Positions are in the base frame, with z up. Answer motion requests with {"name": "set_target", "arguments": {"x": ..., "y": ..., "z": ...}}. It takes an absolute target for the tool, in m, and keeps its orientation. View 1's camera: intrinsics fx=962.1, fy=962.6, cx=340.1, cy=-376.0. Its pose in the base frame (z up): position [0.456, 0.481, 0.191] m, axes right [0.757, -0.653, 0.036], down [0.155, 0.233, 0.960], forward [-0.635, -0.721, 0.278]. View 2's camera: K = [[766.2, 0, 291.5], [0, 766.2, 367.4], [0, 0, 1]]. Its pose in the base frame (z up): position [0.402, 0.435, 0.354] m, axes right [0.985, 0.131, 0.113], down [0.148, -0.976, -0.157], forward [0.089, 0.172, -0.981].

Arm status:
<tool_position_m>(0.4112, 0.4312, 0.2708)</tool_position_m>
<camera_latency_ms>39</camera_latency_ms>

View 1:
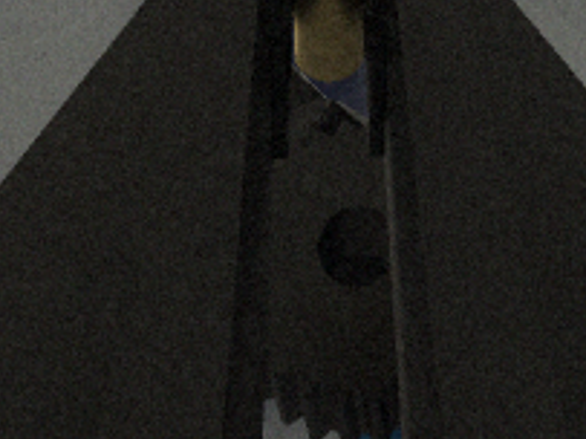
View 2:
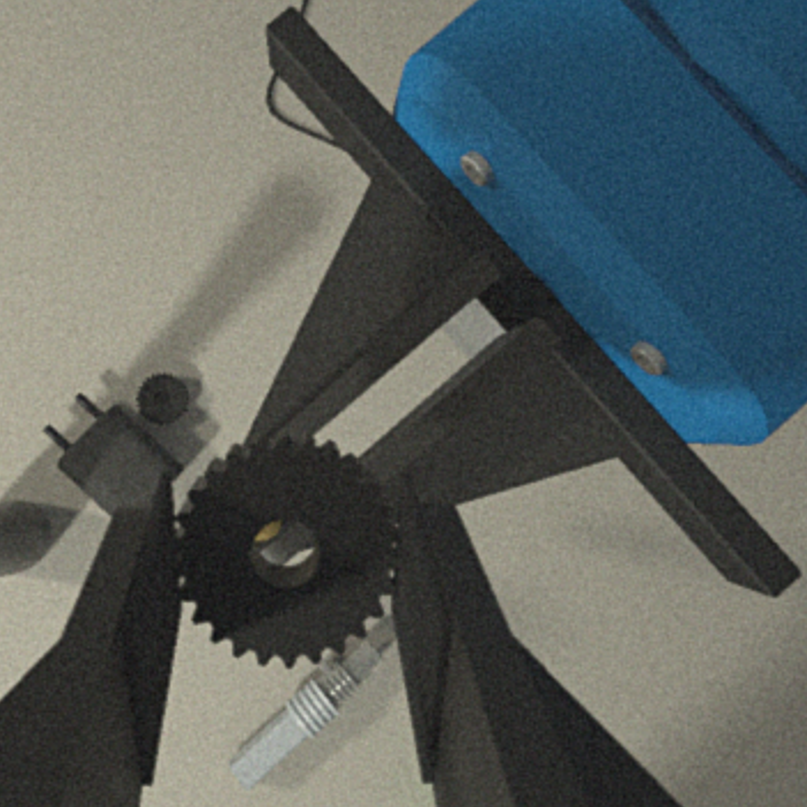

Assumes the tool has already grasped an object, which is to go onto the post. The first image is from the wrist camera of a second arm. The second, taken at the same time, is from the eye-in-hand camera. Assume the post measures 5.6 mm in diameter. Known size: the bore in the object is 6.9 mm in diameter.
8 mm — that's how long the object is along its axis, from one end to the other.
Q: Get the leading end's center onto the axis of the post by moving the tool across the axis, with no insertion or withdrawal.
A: {"name": "set_target", "arguments": {"x": 0.4079, "y": 0.4307, "z": 0.2705}}

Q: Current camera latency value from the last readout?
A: 39 ms

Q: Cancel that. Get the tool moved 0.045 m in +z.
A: {"name": "set_target", "arguments": {"x": 0.4112, "y": 0.4312, "z": 0.3158}}
